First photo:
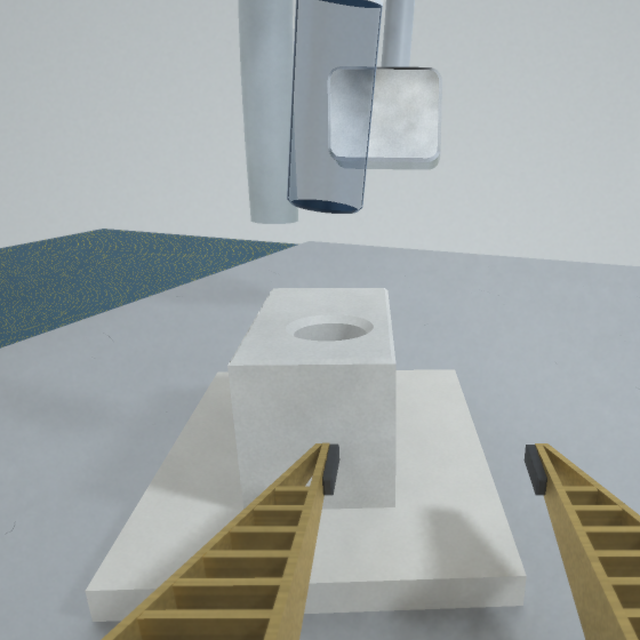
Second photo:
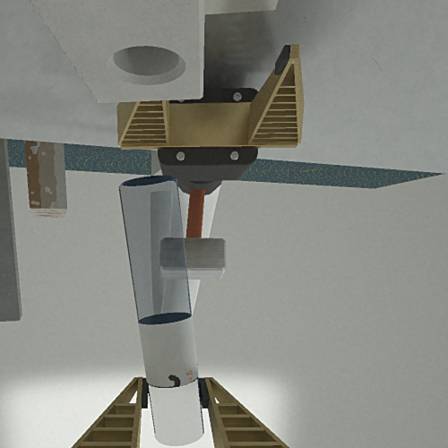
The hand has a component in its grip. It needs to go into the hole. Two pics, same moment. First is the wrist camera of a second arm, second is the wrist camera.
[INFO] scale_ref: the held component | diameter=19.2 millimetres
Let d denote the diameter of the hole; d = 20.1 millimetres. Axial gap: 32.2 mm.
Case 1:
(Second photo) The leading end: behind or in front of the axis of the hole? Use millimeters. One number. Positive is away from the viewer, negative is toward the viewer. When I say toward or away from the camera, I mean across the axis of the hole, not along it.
0.0
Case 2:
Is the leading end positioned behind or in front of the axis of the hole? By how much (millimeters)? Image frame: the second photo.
0.0 mm
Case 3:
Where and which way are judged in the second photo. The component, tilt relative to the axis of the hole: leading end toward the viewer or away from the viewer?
Toward
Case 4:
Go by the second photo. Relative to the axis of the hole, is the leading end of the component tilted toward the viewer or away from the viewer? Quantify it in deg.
1.7° toward
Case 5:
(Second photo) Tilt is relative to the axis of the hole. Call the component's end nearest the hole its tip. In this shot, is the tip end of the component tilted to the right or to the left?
It's tilted to the left.
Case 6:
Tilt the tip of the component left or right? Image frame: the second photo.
Right
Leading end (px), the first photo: (324, 206)
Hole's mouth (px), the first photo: (329, 327)
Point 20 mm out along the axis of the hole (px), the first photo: (326, 254)
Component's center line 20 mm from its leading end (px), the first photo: (331, 122)
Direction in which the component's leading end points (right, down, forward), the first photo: [-0.14, 0.89, 0.43]
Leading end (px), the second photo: (147, 180)
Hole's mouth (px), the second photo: (146, 67)
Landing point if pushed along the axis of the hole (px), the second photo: (146, 67)
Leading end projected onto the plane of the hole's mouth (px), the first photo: (329, 327)
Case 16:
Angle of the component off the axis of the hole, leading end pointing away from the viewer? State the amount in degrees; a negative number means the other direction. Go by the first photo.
3.2
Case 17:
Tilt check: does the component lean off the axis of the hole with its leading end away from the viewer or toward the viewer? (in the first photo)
Away
